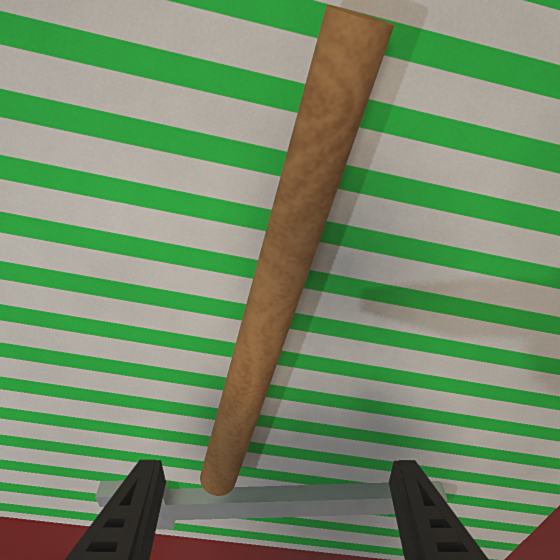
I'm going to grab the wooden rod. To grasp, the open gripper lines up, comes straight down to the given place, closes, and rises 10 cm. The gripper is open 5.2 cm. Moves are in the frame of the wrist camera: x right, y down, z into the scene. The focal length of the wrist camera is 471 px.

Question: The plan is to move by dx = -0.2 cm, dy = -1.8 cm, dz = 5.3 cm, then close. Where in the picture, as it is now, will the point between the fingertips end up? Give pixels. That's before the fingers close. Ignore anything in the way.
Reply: (273, 355)

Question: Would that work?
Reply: No

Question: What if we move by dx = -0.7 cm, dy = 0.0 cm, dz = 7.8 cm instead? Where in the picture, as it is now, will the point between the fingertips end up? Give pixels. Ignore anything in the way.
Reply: (260, 390)

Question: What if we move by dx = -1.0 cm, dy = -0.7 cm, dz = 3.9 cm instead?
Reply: (247, 397)

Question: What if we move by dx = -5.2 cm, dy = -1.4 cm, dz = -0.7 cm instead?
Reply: (32, 420)

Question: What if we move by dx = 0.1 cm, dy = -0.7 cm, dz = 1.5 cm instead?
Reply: (282, 421)

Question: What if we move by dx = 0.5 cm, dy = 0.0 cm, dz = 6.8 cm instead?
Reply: (291, 397)
